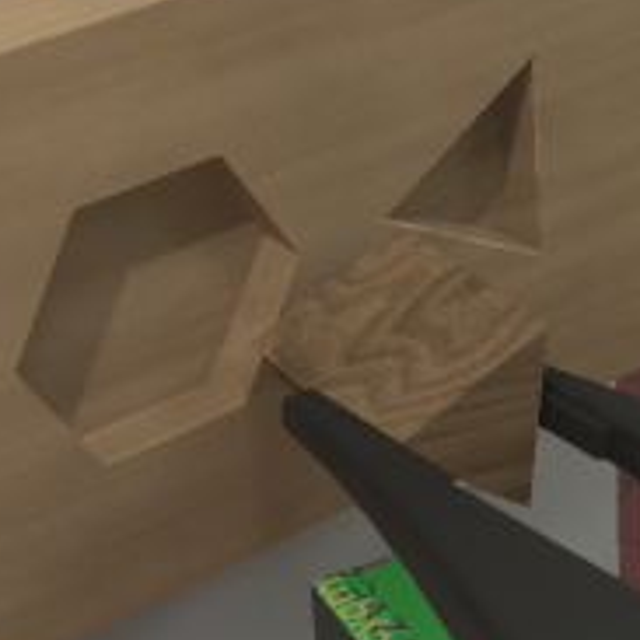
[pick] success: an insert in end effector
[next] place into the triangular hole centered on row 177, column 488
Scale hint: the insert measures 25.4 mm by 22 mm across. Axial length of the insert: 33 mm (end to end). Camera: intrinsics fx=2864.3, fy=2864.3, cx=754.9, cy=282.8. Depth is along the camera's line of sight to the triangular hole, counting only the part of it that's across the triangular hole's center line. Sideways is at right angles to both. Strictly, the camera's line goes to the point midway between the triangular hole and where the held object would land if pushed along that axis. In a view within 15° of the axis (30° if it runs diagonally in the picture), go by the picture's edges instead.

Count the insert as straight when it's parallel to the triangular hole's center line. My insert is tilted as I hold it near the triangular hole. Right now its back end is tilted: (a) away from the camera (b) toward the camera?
b

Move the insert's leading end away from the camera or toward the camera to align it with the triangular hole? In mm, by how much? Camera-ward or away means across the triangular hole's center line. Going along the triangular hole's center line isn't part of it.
Away, 12.6 mm

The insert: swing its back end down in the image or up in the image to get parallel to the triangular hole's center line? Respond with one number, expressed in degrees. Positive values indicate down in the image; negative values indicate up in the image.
-3.5

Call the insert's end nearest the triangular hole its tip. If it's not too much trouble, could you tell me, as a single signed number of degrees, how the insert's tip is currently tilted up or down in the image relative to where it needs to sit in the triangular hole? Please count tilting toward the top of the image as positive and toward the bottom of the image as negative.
+3.5°

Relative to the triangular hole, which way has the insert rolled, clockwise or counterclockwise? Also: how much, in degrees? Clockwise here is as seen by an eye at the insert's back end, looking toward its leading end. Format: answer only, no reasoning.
Clockwise, 8.7°

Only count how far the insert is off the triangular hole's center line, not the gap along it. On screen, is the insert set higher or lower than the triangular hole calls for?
lower

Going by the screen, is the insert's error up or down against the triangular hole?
The error is down on the screen.
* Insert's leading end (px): [347, 323]
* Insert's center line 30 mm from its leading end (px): [475, 419]
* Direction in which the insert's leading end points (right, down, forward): [-0.62, -0.38, 0.68]
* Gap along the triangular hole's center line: 3.0 mm
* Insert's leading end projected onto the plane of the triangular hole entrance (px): [333, 315]
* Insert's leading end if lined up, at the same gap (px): [503, 185]
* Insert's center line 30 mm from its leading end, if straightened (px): [495, 412]
